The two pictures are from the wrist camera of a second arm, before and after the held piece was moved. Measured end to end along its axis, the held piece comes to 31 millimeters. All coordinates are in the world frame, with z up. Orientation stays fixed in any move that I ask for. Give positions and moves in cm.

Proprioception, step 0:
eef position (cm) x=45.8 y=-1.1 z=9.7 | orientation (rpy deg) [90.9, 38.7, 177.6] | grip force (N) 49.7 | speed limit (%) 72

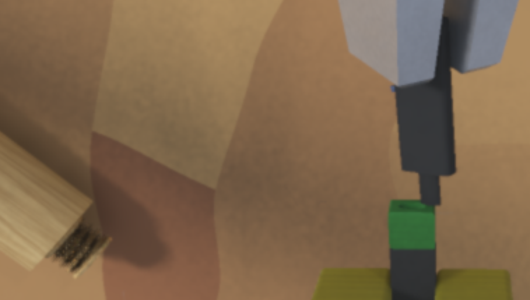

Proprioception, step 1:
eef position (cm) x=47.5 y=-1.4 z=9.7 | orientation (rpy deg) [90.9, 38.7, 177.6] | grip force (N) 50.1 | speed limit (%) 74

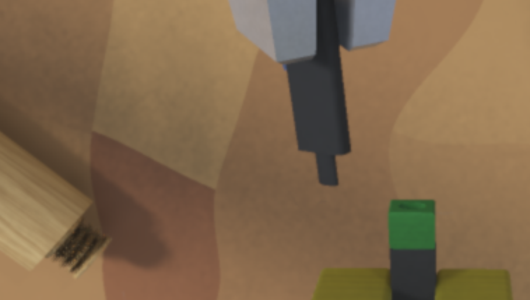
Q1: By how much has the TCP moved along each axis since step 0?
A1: x=1.7 y=-0.3 z=0.0
